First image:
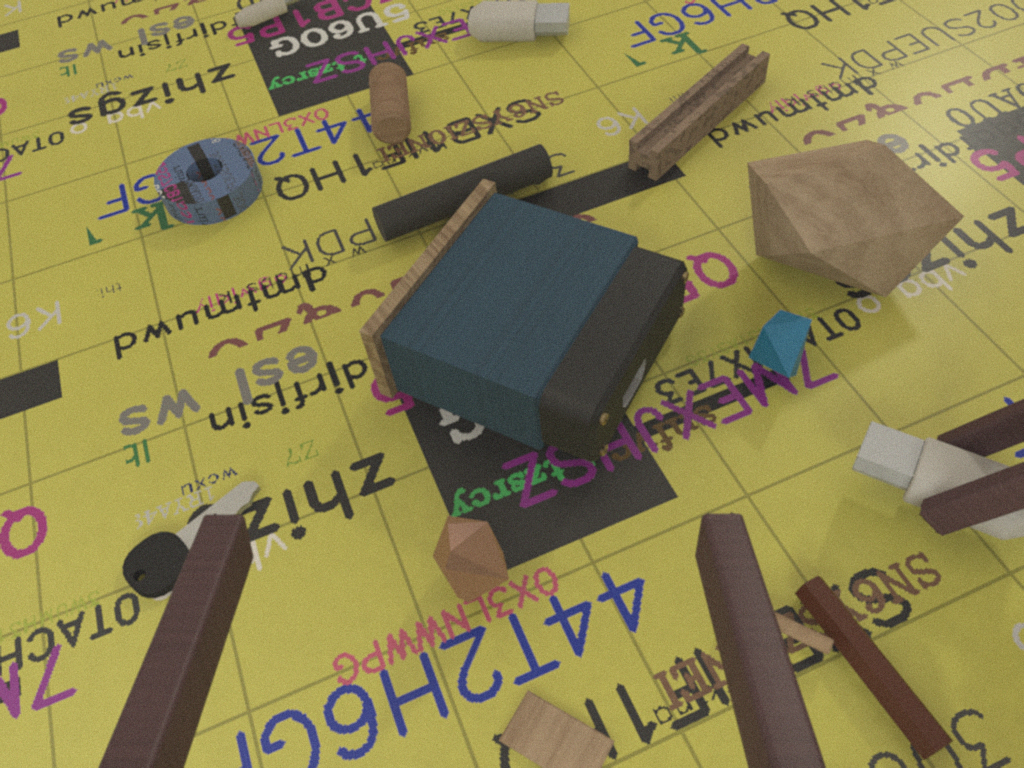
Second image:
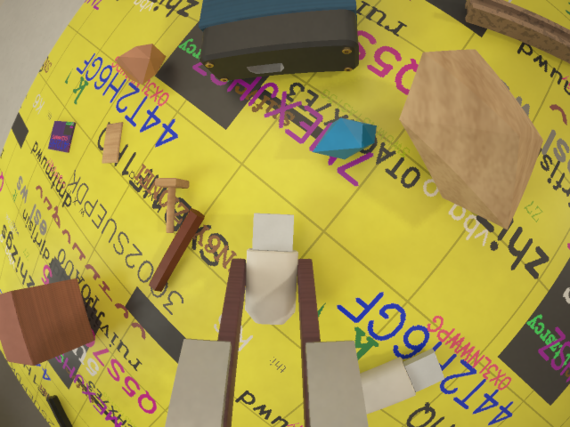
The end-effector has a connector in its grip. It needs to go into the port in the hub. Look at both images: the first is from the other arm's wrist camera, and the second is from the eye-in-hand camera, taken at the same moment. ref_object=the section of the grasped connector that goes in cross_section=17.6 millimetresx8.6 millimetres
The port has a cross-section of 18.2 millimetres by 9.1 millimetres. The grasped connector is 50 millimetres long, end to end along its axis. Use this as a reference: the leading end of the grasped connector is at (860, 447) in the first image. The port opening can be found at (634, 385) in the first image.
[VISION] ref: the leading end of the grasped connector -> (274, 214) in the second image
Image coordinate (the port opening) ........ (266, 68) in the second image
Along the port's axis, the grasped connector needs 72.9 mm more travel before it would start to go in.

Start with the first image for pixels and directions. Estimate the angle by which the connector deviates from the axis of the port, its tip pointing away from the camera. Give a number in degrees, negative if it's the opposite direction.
2
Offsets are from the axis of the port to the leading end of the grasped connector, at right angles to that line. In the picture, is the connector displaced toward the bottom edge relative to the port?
No
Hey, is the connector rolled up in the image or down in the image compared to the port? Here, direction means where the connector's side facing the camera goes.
Up
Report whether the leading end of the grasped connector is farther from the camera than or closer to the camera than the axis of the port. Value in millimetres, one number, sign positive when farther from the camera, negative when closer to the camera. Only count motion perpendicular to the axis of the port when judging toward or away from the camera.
2
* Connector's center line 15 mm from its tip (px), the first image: (910, 466)
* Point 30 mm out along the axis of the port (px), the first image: (719, 417)
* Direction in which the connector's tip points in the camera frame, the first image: [-0.86, -0.35, 0.37]
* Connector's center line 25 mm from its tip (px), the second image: (271, 269)
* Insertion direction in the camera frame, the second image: [0.02, -1.00, 0.01]
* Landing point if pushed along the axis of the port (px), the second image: (277, 65)
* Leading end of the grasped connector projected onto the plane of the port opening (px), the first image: (642, 367)
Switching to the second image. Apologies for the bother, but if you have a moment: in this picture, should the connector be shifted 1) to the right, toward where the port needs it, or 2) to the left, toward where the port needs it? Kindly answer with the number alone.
2
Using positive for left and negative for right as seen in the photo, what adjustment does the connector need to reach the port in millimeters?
+6 mm
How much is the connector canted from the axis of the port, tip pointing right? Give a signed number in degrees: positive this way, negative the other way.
2
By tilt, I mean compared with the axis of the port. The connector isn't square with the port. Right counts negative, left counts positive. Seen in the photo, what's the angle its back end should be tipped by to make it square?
-2°
